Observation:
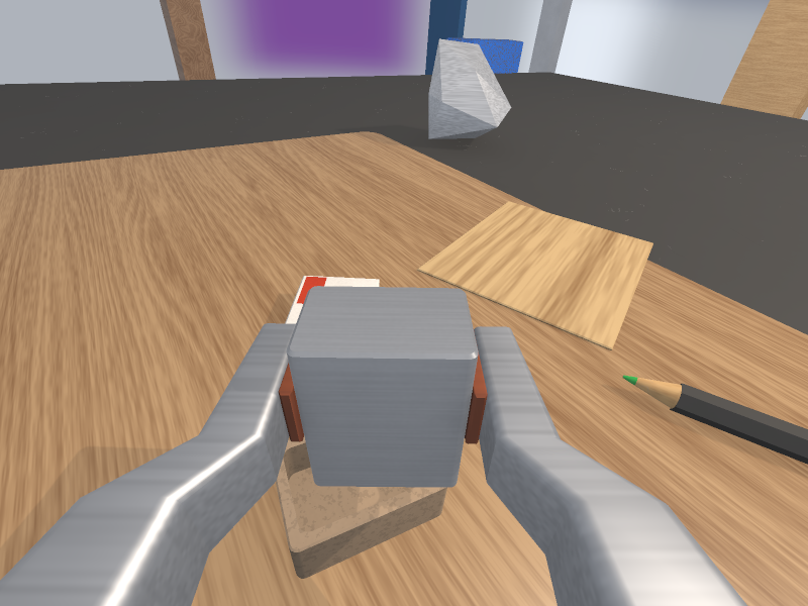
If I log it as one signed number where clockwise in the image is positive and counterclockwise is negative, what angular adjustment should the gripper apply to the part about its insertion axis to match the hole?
-25°
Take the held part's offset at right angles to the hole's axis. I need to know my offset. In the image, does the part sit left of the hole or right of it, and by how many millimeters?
Right of it, 6.7 mm
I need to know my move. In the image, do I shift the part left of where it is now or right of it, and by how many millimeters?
Left of it, 6.7 mm
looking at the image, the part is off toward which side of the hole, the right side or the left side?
the right side
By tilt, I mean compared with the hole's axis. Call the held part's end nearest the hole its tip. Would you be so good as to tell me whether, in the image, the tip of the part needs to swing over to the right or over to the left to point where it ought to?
It needs to swing 2° over to the left.
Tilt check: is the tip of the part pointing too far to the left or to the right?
right
